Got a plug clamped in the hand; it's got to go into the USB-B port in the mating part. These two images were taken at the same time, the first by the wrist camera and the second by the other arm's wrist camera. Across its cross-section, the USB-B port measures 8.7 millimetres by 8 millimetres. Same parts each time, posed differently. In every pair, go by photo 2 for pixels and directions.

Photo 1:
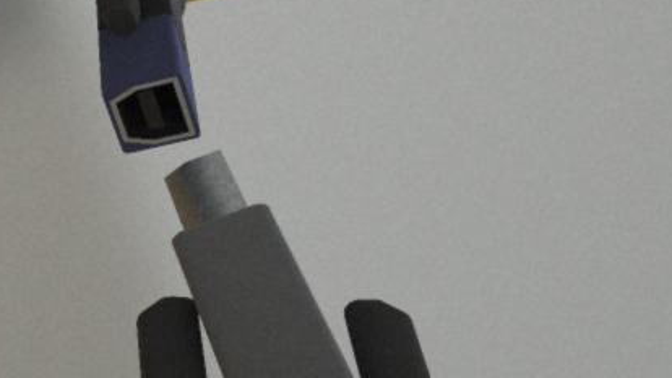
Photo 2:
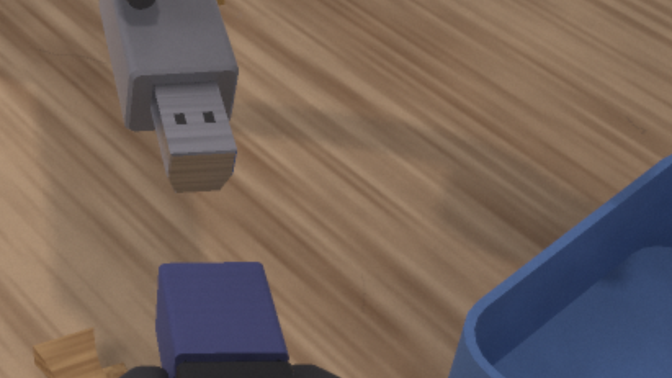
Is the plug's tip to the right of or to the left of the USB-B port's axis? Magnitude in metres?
Right, 0.0025 m
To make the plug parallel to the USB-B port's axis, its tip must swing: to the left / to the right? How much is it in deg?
Left, 1°
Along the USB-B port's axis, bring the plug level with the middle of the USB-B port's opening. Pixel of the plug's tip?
(223, 265)

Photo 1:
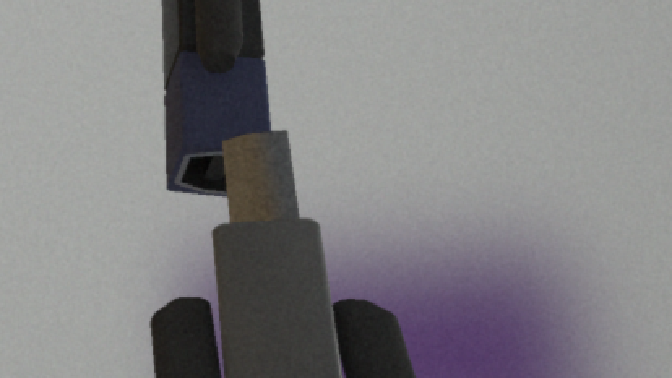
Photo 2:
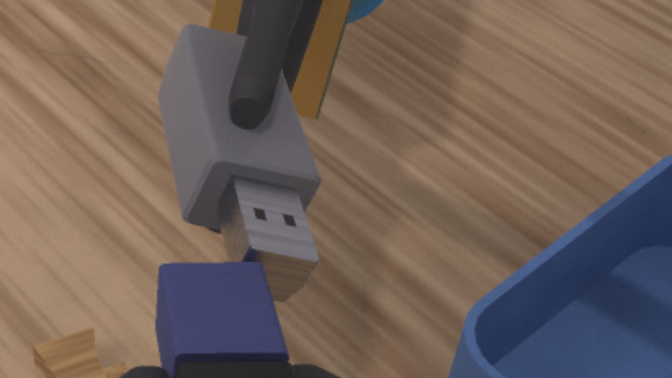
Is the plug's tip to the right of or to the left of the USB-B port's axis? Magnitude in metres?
Right, 0.0074 m
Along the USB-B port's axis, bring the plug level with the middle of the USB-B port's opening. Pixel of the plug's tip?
(273, 278)

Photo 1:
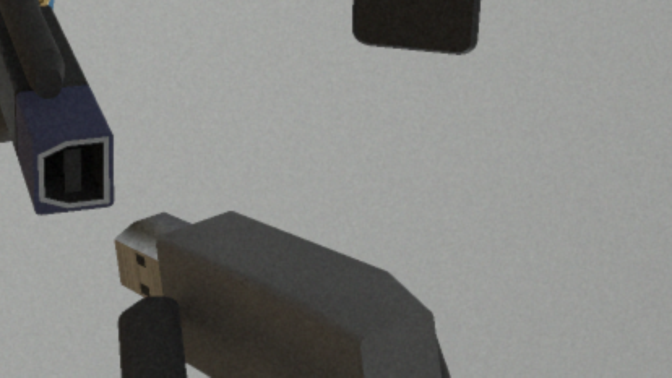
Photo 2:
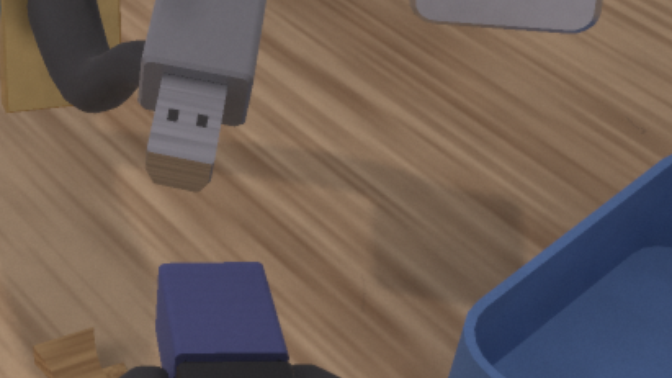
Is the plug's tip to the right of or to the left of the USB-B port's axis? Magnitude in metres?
Left, 0.0003 m
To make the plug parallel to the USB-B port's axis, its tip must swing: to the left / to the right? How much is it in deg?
Right, 20°
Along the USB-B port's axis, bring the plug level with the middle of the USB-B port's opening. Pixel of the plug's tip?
(198, 266)
